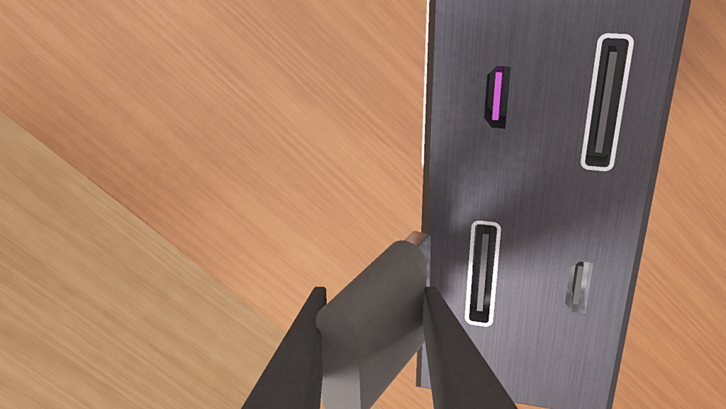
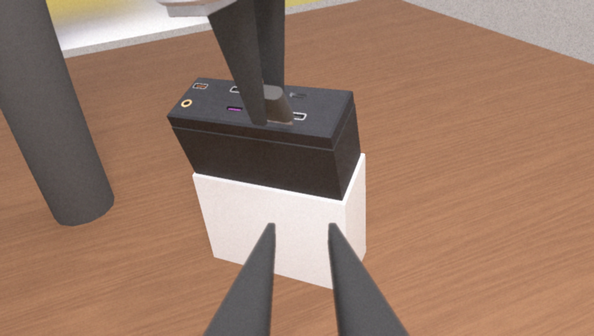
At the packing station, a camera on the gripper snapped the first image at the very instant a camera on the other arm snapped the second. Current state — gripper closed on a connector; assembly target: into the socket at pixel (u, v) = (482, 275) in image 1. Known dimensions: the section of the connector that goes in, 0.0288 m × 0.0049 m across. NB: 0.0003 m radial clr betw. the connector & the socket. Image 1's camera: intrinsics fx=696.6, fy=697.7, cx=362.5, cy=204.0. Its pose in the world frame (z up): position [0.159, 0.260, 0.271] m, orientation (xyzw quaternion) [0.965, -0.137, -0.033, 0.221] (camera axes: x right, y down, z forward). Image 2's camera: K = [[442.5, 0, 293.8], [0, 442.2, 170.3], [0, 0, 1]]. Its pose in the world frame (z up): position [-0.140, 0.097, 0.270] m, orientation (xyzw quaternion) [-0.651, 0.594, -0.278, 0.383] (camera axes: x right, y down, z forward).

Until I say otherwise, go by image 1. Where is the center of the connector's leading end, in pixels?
[421, 281]
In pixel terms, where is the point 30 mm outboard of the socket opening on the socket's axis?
[468, 345]
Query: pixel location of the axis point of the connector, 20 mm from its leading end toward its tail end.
[380, 324]
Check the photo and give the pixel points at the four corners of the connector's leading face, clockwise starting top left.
[413, 229], [431, 234], [429, 329], [412, 323]
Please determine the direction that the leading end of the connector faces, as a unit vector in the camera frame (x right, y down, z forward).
[0.53, -0.42, 0.74]
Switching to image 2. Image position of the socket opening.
[286, 114]
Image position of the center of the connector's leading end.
[276, 119]
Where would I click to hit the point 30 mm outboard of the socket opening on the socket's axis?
[278, 83]
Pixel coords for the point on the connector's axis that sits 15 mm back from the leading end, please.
[270, 108]
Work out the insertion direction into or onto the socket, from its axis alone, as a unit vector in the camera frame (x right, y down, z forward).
[0.19, 0.67, 0.72]
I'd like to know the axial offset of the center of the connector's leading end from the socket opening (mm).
7.7
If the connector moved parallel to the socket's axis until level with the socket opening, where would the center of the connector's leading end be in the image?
[278, 127]
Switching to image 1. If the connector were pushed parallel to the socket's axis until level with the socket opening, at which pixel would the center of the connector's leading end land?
[426, 265]
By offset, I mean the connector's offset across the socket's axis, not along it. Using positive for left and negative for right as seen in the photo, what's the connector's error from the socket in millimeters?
+14.5 mm
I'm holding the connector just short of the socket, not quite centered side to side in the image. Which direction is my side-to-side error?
Leftward.
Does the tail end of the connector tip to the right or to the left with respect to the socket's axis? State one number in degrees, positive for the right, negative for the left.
-17
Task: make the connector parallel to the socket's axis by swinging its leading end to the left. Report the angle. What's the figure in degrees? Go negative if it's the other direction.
17
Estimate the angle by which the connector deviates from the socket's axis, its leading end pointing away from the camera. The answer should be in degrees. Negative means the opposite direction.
-6
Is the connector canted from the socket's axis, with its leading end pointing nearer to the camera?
yes
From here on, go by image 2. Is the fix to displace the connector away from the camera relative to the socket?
Yes
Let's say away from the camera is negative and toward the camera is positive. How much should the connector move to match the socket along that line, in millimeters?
-11.8 mm
